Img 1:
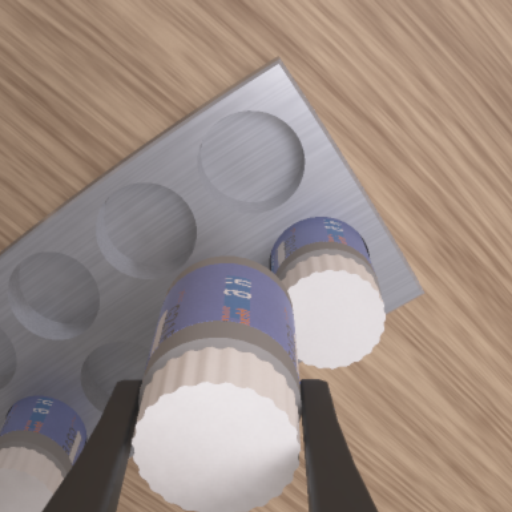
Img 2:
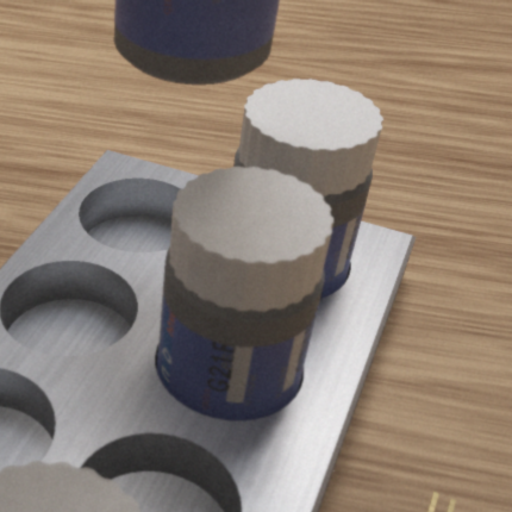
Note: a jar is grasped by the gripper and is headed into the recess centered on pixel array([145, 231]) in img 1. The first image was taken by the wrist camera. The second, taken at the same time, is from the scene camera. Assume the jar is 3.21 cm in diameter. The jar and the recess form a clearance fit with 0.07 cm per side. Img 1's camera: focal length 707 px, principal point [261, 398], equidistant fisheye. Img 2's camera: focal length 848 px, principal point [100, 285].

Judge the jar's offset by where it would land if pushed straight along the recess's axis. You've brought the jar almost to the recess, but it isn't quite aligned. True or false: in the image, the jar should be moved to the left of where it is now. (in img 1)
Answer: True
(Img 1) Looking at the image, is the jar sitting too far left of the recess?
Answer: No
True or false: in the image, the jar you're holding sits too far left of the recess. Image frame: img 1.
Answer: False
